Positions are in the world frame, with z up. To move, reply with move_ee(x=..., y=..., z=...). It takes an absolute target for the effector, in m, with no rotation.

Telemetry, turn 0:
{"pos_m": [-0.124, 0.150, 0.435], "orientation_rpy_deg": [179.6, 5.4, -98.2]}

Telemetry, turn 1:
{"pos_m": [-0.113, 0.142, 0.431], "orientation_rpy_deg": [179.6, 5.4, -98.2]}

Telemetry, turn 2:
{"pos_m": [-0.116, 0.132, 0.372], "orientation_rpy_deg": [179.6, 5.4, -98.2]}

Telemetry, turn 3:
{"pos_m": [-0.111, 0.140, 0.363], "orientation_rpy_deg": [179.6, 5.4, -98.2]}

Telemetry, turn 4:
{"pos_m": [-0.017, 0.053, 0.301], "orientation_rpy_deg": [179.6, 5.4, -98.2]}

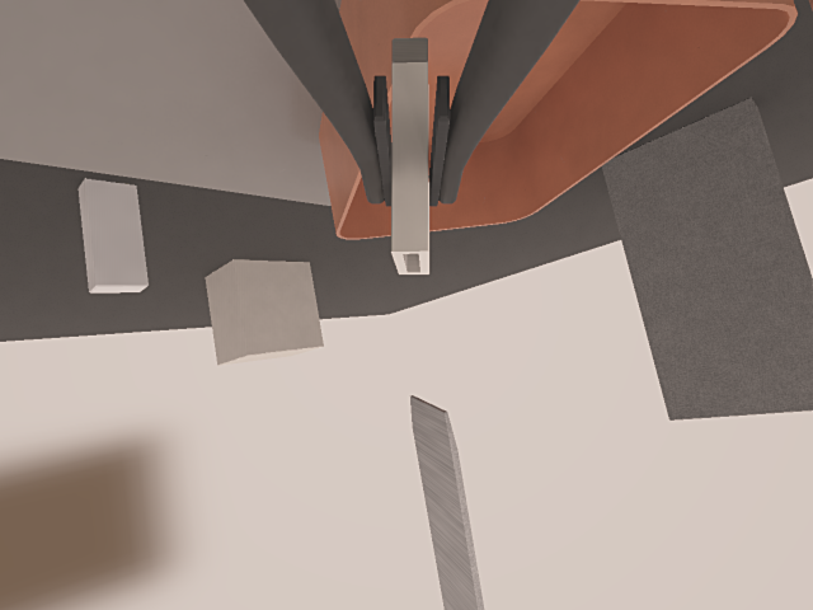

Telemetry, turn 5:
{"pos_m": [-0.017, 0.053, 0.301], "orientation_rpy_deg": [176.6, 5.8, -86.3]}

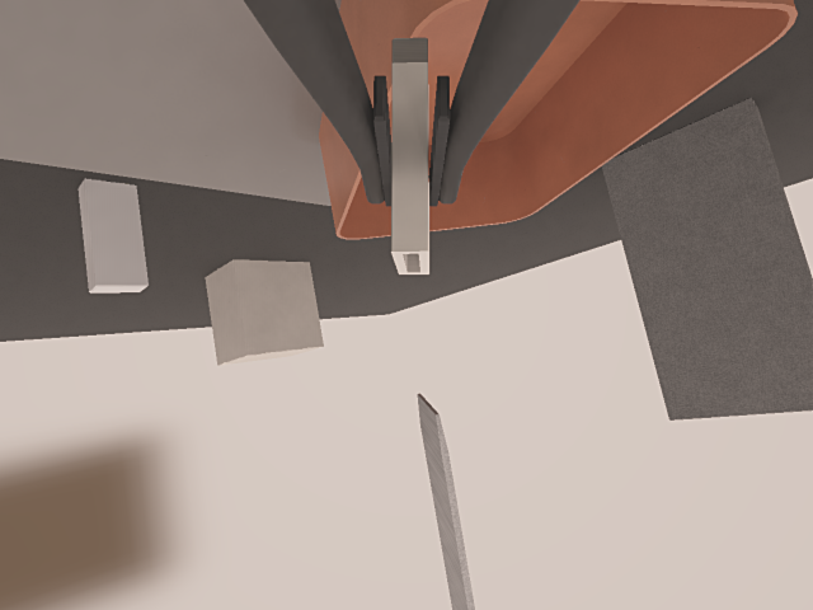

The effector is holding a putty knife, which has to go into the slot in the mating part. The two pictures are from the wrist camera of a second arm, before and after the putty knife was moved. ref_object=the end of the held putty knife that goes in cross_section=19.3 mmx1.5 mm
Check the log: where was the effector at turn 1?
[-0.113, 0.142, 0.431]
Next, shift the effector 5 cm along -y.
move_ee(x=-0.017, y=0.003, z=0.301)
